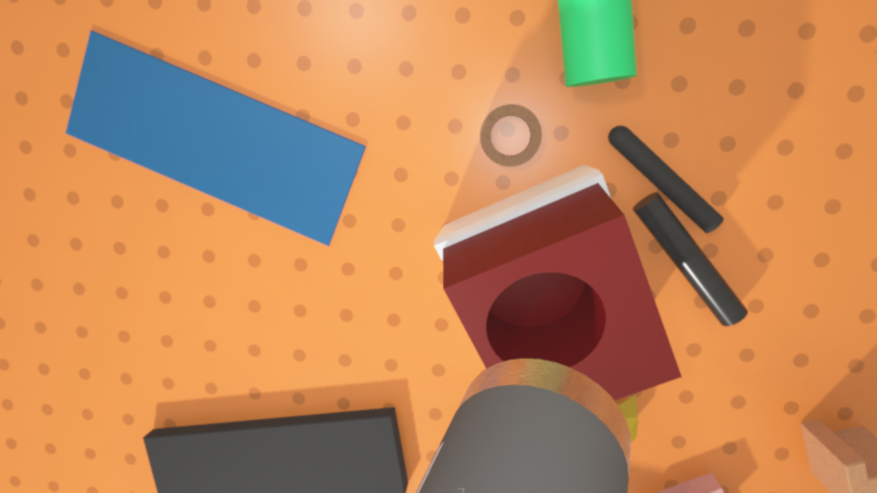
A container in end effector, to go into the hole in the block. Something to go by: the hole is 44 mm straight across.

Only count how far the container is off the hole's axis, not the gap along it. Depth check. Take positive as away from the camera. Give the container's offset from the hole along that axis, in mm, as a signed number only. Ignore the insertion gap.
-13.1
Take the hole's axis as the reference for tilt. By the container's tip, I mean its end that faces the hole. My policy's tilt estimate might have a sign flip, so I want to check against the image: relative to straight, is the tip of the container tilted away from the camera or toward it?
The tip is tilted away from the camera.
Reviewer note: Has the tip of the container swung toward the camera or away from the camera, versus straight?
The tip has swung 6.8° away from the camera.
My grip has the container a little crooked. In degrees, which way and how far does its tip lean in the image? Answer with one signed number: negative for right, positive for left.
-19.6°
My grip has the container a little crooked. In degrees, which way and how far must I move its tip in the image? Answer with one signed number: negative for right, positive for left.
19.6°
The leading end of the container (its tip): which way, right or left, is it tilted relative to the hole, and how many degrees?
Right, 19.6°
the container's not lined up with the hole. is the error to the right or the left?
to the left
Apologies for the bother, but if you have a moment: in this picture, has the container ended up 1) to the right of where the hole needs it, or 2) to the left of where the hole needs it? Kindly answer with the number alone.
2
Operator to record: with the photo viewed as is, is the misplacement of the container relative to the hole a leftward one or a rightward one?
Leftward
